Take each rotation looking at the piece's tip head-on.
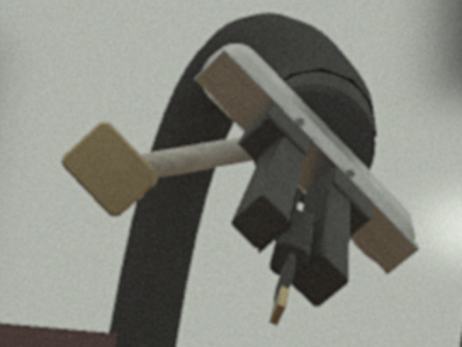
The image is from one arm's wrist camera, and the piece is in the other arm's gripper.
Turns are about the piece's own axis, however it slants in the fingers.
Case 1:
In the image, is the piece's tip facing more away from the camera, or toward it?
toward

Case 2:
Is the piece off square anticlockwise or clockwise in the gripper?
anticlockwise

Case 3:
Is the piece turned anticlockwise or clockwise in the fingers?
anticlockwise
